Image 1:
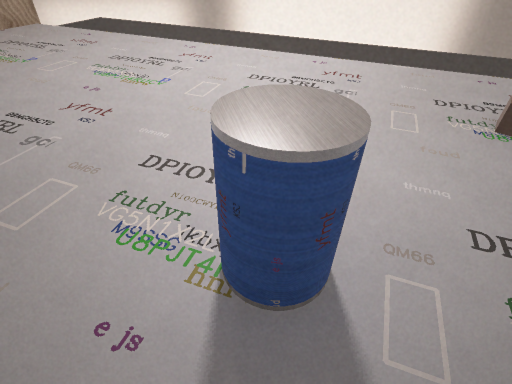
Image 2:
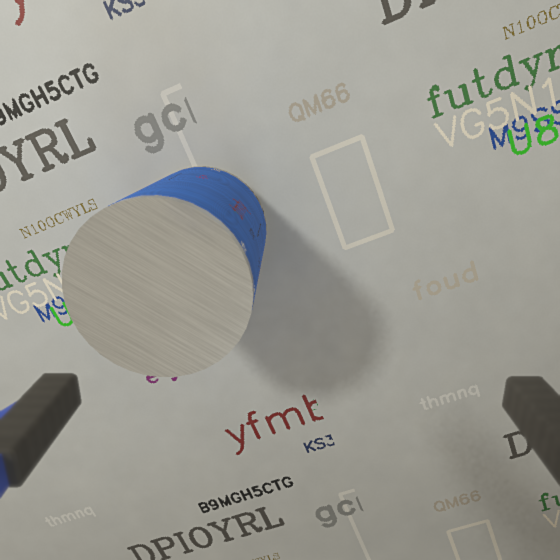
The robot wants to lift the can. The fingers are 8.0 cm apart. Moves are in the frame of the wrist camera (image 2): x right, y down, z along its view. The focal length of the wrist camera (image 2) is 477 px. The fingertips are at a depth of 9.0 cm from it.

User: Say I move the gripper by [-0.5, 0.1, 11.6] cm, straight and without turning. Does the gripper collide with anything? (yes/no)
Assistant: yes

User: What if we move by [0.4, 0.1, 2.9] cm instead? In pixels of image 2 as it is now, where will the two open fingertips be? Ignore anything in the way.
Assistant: [145, 365] and [463, 367]

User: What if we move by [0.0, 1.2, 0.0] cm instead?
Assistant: [80, 450] and [502, 454]
